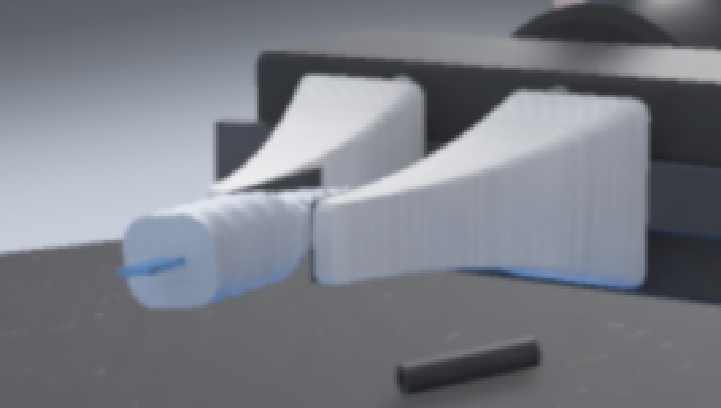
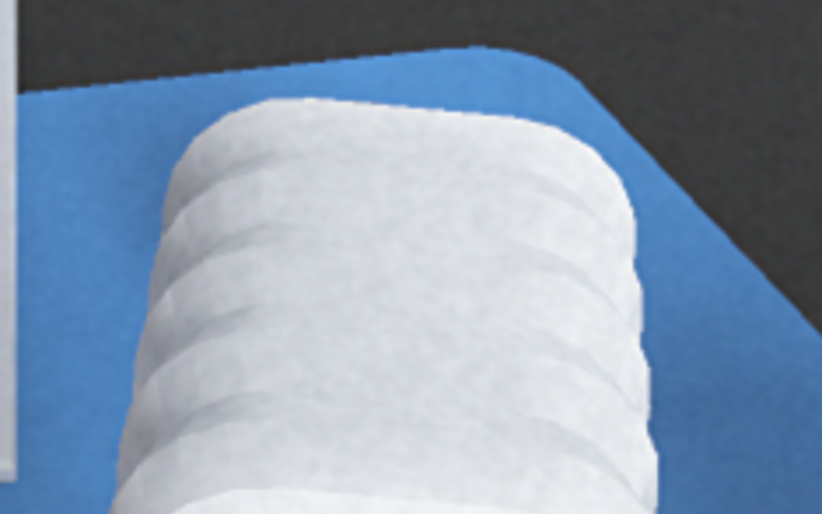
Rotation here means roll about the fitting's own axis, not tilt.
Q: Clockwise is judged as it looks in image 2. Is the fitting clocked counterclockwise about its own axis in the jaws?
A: no
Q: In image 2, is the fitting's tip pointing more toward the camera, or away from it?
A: away
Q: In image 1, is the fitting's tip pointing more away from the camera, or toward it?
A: toward
